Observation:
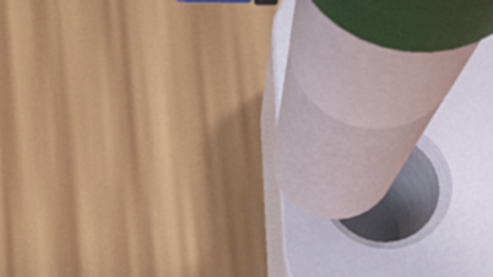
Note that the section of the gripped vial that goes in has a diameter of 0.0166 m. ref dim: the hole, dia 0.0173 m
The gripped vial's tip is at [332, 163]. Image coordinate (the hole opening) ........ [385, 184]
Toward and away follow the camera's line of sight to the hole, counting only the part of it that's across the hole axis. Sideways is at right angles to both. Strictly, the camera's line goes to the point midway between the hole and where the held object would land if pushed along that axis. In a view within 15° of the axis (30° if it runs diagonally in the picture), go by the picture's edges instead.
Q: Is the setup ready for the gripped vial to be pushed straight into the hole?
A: No. Move the gripped vial 8.0 mm right and 5.4 mm farther from the camera. Then guide it straight in.
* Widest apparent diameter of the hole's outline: 115 px
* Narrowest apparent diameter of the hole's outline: 108 px
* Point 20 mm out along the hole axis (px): [424, 123]

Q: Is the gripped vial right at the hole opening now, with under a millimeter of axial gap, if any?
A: No
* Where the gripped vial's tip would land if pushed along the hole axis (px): [321, 190]
